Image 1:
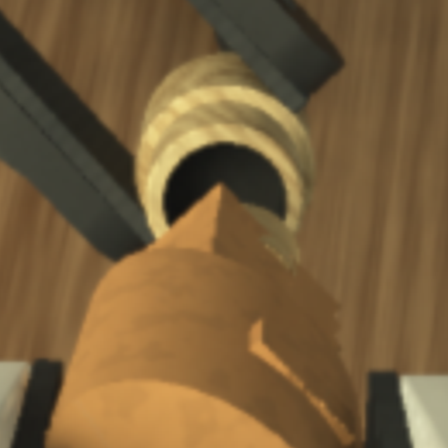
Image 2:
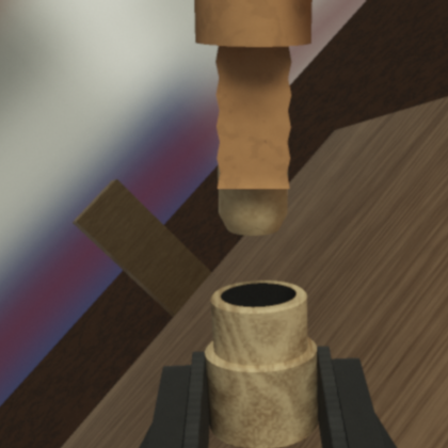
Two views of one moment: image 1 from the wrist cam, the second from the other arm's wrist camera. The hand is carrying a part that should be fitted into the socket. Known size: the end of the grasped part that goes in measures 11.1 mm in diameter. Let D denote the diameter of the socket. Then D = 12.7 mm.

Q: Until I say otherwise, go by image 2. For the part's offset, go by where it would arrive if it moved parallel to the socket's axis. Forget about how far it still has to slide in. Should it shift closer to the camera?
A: Yes

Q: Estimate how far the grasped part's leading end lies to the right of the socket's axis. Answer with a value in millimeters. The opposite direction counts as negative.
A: 0

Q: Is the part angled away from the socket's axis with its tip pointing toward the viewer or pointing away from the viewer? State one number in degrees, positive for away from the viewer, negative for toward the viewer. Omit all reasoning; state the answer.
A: 2

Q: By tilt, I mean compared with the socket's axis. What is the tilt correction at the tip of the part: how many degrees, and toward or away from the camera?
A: 2° toward the camera
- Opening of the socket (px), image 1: [225, 202]
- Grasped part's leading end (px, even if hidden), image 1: [241, 250]
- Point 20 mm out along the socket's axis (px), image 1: [223, 274]
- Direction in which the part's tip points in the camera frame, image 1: [0.08, -0.17, 0.98]
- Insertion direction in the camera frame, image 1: [0.03, -0.16, 0.99]
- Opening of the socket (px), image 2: [258, 294]
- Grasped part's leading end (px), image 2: [253, 228]
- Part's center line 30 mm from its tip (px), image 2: [253, 33]
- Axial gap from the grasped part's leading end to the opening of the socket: 11 mm
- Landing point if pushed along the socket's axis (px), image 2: [255, 290]
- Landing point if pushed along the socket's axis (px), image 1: [241, 213]
